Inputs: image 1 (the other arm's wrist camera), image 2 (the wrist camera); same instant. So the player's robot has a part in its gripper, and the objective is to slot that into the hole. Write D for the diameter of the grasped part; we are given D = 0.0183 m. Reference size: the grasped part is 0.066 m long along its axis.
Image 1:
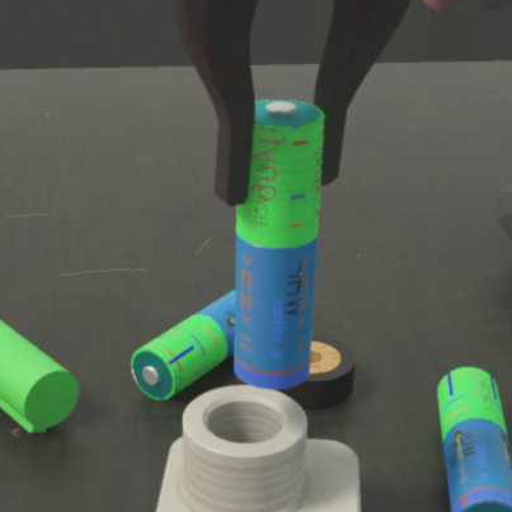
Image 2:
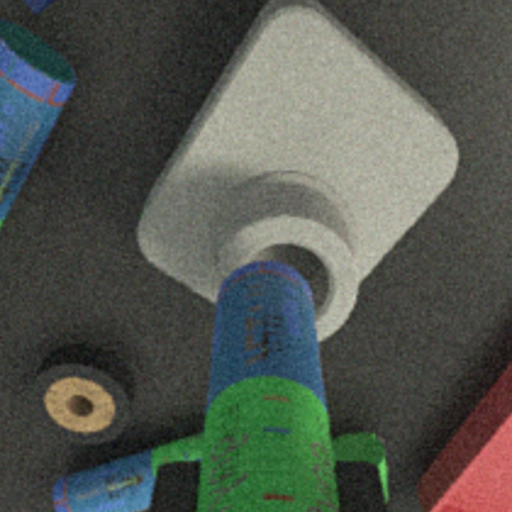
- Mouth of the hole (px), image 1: (244, 418)
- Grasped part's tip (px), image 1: (271, 369)
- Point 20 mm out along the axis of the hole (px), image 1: (246, 349)
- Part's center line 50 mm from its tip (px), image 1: (278, 177)
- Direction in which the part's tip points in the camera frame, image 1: [-0.01, 0.88, 0.47]
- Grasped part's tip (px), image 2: (264, 305)
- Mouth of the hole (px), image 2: (284, 288)
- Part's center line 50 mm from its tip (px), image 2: (267, 486)
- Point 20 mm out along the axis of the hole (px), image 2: (286, 339)
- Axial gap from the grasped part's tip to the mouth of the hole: 15.6 mm
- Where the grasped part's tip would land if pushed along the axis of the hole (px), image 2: (264, 267)
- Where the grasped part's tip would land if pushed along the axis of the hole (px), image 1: (269, 423)
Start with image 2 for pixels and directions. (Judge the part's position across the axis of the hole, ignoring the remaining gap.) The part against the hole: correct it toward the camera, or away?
away
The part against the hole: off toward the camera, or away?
toward the camera
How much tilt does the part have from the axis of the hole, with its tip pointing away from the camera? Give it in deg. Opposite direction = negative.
+1
